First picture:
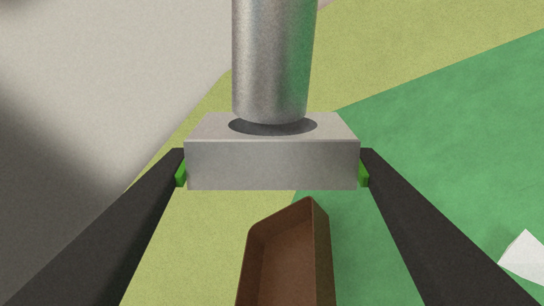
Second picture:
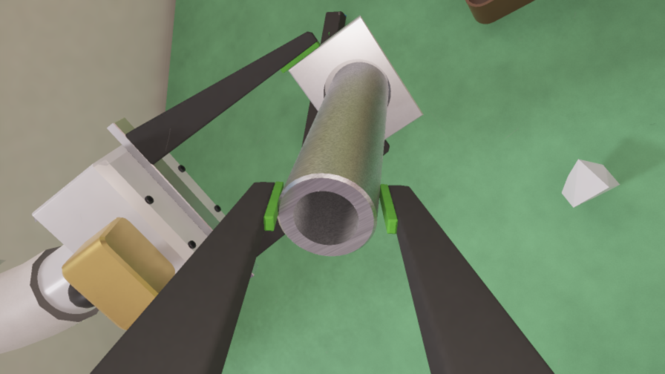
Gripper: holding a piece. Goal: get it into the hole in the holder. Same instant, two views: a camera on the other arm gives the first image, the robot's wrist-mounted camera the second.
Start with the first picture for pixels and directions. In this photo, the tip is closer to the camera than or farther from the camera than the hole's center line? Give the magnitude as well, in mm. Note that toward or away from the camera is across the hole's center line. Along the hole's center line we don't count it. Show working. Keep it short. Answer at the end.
Tip at (269, 109), hole at (272, 123)
Gap along the axis ≈ 5.0 mm
Pushed straight in, it lands at (269, 122)
Its miss has a component of 1.4 px farther from the camera
Scale that way ≈ 0.67 px/mm
Offset = 1.4 / 0.67 = 2.1 mm
Answer: farther, 2.1 mm

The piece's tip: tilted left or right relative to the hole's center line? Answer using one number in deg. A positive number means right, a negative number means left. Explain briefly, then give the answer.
Tip at (269, 109)
30 mm back along its center line: (273, 22)
If it were straight, that would be at (268, 21)
The difference has a component of 4.9 px right
At about 3.04 px/mm, that's 4.9 / 3.04 = 1.6 mm
Its rear end leans asin(1.6 / 30) = 3° that way, so its tip points left
Answer: -3

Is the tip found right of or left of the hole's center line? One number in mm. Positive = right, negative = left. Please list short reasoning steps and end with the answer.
Tip at (269, 109), hole at (272, 123)
Gap along the axis ≈ 5.0 mm
Pushed straight in, it lands at (269, 122)
Its miss has a component of 3.7 px left
Scale that way ≈ 2.73 px/mm
Offset = 3.7 / 2.73 = 1.4 mm
Answer: -1.4

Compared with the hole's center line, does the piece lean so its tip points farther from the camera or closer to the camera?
farther

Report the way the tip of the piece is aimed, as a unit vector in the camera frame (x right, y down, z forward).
[-0.05, 0.87, 0.48]

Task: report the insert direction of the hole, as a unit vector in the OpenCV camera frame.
[0.00, 0.95, 0.32]

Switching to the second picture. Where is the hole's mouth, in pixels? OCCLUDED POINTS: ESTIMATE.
(357, 94)

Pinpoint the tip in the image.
(359, 91)

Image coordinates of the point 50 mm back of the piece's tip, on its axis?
(347, 136)

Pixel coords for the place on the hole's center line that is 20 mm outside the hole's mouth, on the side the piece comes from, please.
(357, 103)

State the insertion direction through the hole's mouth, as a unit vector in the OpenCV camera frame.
[0.03, -0.40, 0.92]

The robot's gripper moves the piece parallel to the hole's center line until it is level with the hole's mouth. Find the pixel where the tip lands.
(359, 89)

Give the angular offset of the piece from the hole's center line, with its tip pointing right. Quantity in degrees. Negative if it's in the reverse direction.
6

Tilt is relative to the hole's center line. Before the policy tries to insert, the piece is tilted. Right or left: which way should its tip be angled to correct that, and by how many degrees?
Left, 6 degrees

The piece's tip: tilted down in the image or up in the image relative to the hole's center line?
up
